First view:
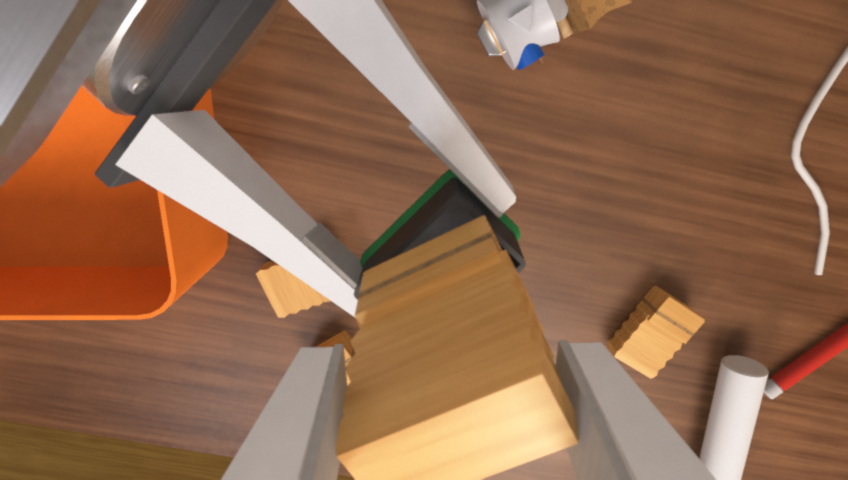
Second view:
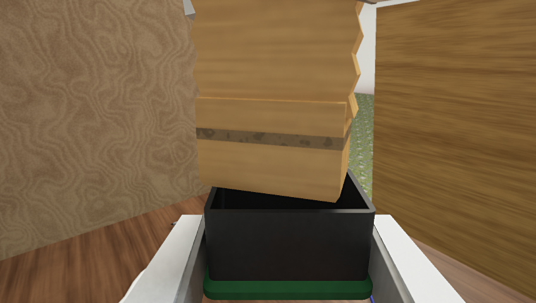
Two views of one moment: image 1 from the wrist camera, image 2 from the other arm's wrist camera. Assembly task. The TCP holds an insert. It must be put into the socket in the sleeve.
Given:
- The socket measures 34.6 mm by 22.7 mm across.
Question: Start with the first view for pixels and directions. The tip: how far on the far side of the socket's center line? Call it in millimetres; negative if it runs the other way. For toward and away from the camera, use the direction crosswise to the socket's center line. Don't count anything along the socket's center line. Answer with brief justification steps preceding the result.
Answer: The first view: tip at (441, 274), socket at (438, 279)
The second view: tip at (277, 179), socket at (286, 186)
Let g be the gap along the axis, d the offset away from the first view's camera, and s the offset to the right in the first view
s ≈ 0.8 mm
In the first view it looks -1.1 mm out along the axis: 0.44 g + 0.9 d - 0.01 s = -1.1
In the second view it looks 1.7 mm out along the axis: 0.9 g + 0.32 d + 0.29 s = 1.7
Solving: g = 2.5 mm, d = -2.4 mm
So: -2.4
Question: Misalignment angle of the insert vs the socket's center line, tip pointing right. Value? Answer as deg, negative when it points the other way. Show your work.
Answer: Tip at (441, 274)
50 mm back along its center line: (455, 433)
If it were straight, that would be at (439, 420)
The difference has a component of 17.1 px right
At about 6.74 px/mm, that's 17.1 / 6.74 = 2.5 mm
Its back end leans asin(2.5 / 50) = 3° that way, so its tip points left
So: -3
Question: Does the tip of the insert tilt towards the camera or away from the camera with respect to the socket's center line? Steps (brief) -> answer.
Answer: Tip at (441, 274)
50 mm back along its center line: (455, 433)
If it were straight, that would be at (439, 420)
The difference has a component of 13.3 px away from the camera
At about 5.34 px/mm, that's 13.3 / 5.34 = 2.5 mm
Its back end leans asin(2.5 / 50) = 3° that way, so its tip points towards the camera
So: towards
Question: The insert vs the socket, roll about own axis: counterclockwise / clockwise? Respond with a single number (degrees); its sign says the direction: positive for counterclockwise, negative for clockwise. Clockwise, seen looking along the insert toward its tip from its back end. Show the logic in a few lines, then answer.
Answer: Across its tip, its midline runs from (386, 299) to (498, 248)
Matched to the socket, that would run from (398, 313) to (486, 233)
So it's rolled about 19° clockwise
So: -19
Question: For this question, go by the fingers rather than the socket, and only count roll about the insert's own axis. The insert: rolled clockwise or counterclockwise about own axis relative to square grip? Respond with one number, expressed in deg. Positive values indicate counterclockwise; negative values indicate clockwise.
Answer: 27
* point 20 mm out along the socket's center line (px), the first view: (436, 321)
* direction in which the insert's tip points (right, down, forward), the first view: [-0.01, -0.41, 0.91]
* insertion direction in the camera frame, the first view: [0.04, -0.37, 0.93]
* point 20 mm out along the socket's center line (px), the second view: (288, 107)
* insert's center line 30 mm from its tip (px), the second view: (278, 49)
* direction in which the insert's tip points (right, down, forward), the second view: [0.00, 0.97, 0.26]
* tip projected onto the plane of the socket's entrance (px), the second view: (277, 188)
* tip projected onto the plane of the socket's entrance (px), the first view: (441, 270)
